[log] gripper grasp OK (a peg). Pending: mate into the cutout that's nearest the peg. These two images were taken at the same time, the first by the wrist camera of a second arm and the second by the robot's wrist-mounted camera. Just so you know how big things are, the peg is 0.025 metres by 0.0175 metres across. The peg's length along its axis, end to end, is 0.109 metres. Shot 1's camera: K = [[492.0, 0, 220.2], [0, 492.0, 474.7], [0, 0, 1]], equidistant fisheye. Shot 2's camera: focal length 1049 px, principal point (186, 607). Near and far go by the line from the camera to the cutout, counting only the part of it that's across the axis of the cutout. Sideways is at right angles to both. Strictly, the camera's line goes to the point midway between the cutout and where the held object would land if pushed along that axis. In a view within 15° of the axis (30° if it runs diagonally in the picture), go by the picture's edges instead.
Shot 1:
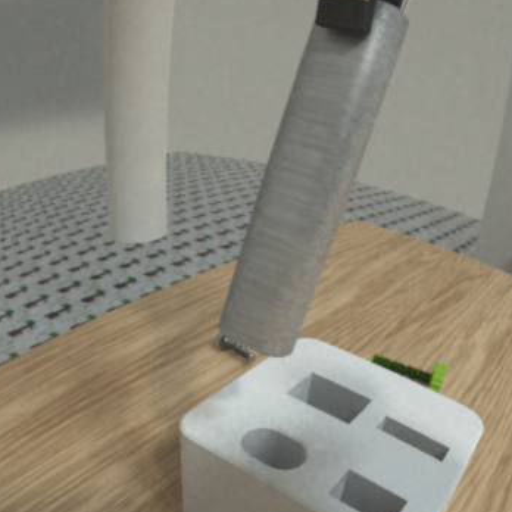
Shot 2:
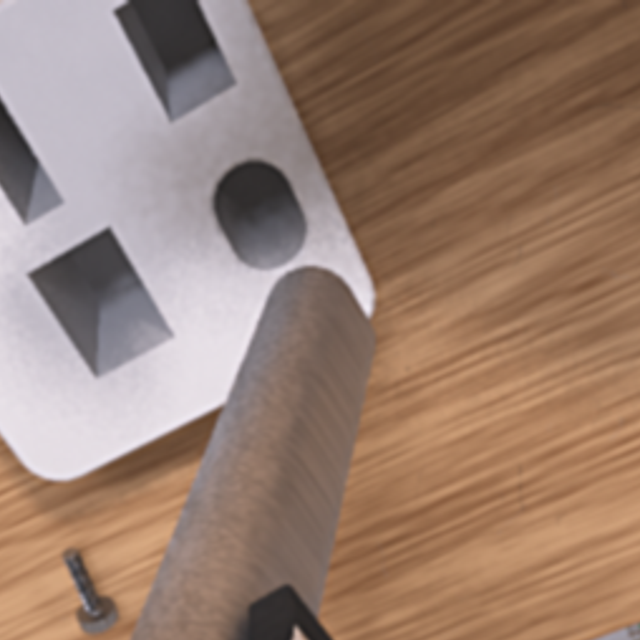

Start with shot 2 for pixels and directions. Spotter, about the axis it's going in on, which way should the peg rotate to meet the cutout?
Clockwise
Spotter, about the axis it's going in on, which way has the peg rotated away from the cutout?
Counterclockwise
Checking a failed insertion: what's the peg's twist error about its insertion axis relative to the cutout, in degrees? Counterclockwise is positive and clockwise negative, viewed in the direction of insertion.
6°
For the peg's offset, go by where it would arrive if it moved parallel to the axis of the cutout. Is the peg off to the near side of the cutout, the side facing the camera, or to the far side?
far
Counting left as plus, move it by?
5.7 mm
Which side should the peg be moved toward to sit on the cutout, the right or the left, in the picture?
left
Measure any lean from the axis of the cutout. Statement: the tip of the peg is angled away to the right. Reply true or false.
true
